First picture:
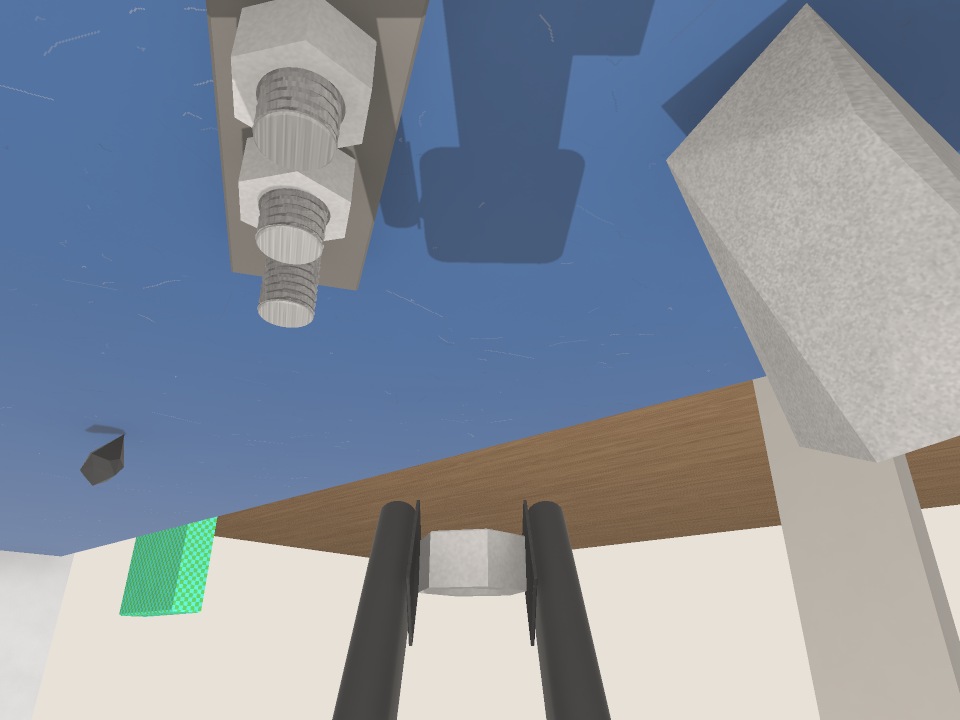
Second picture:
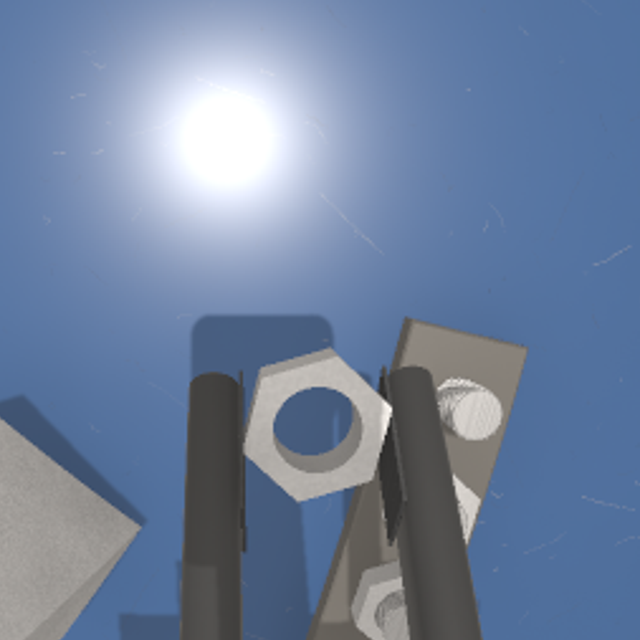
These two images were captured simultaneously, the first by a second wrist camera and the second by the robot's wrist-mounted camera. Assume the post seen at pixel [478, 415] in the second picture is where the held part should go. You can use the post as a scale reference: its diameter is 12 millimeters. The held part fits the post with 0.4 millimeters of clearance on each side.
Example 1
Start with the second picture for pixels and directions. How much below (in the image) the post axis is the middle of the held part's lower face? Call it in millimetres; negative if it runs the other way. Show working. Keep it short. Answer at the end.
Leading end at (311, 416), post at (478, 415)
Gap along the axis ≈ 44.3 mm
Pushed straight on, it lands at (293, 372)
Its miss has a component of 49.7 px toward the top of the picture
Scale that way ≈ 4.58 px/mm
Offset = 49.7 / 4.58 = 10.9 mm
Answer: -10.9
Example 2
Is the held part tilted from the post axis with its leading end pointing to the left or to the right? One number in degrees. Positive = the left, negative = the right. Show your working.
Leading end at (311, 416)
10 mm back along its center line: (317, 430)
If it were straight, that would be at (317, 430)
The difference has a component of 0.0 px to the left
At about 7.03 px/mm, that's 0.0 / 7.03 = 0.0 mm
Its rear end leans asin(0.0 / 10) = 0° that way
Answer: 0
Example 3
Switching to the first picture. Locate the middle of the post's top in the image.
(285, 315)
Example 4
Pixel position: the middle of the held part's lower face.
(471, 538)
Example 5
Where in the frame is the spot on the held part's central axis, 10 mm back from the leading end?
(471, 590)
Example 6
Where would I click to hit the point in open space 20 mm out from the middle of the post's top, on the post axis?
(272, 403)
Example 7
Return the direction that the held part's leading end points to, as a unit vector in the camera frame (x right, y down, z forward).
[0.00, -0.91, 0.42]
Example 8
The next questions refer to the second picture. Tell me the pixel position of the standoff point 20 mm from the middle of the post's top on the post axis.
(507, 435)
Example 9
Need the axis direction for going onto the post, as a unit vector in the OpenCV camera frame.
[-0.01, 0.12, 0.99]
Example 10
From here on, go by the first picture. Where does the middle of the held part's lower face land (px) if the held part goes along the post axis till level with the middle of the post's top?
(472, 340)
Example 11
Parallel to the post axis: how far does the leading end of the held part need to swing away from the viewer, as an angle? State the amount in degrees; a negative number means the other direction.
0
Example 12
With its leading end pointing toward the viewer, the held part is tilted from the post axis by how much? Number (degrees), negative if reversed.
0
